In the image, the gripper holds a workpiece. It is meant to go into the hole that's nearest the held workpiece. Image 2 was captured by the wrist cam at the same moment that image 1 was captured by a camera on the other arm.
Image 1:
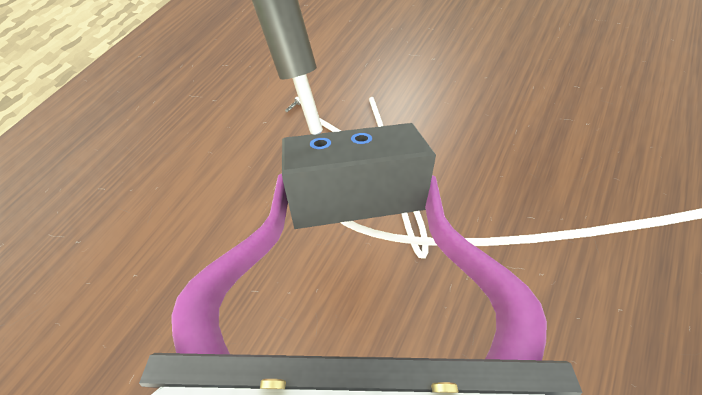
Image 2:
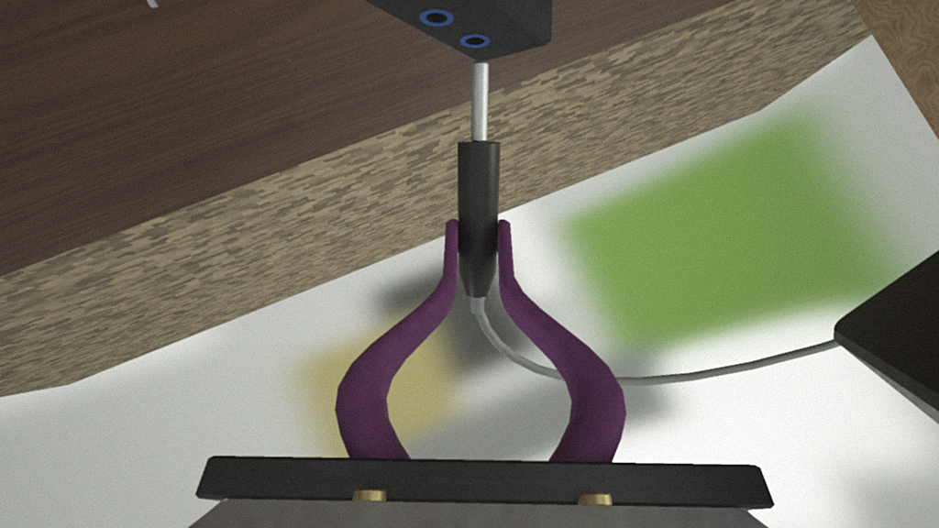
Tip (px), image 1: [317, 132]
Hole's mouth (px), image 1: [320, 143]
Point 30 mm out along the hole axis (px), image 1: [308, 40]
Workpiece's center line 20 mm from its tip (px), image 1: [295, 65]
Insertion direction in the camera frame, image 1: [0.04, 0.76, 0.65]
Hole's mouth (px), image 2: [475, 41]
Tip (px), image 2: [479, 61]
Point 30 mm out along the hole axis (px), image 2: [474, 174]
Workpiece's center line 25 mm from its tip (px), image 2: [478, 171]
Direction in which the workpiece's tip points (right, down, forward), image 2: [0.00, -0.94, -0.33]
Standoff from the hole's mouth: 0.45 cm
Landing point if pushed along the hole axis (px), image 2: [480, 41]
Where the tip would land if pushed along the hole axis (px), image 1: [318, 145]
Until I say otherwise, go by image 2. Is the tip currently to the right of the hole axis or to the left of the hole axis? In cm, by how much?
0.12 cm right
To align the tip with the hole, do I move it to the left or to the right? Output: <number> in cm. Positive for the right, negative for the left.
-0.12
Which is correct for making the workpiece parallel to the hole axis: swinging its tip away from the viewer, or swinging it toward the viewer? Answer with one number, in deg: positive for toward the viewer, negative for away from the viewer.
-12
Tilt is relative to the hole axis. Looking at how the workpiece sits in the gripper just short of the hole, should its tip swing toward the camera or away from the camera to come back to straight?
Its tip should swing 12° away from the camera.
